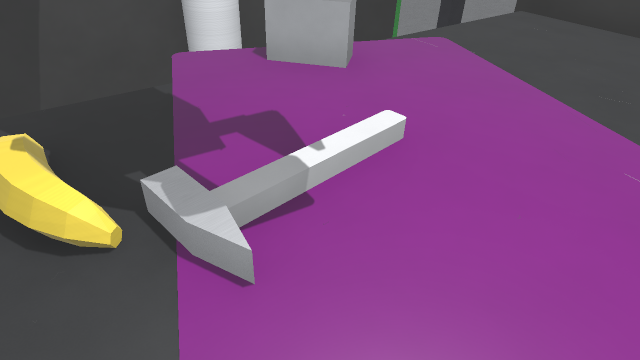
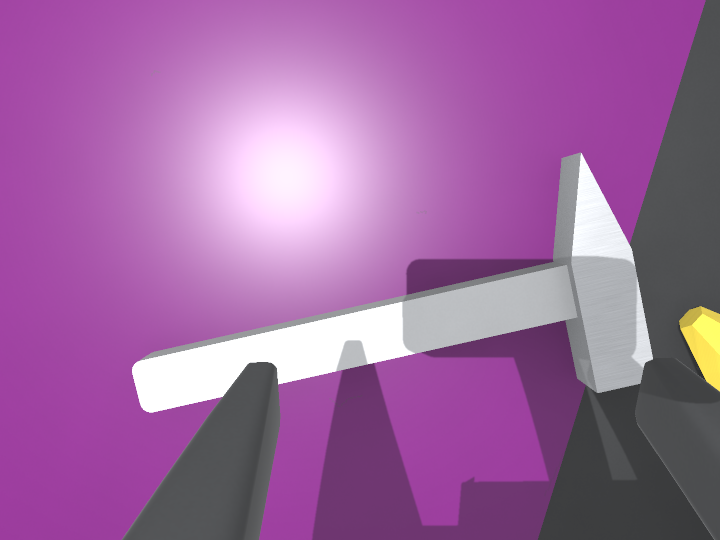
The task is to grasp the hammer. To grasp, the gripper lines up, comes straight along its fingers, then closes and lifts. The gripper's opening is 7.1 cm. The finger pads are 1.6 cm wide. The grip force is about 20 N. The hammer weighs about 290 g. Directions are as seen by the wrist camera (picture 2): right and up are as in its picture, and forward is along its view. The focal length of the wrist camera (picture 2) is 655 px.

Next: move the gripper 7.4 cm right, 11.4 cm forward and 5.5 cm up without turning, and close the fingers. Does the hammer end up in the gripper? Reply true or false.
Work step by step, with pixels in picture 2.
Open fingertips: [515, 187] and [706, 185]
Their height above the table: 1.0 cm
Way in: clear.
The fingers overlap it by 1.6 cm from their tips.
Width at the pads: 1.3 cm
Once gripped, the pads press on it about 15° from head-on.
Weight: about 290 g
Center of mass: [569, 295]
The pads can hold that.
Answer: true

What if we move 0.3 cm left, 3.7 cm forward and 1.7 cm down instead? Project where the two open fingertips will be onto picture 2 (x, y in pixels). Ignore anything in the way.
[286, 433] and [566, 430]

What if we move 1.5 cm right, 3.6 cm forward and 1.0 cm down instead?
[354, 404] and [636, 401]

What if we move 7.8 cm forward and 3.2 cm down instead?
[309, 447] and [534, 444]
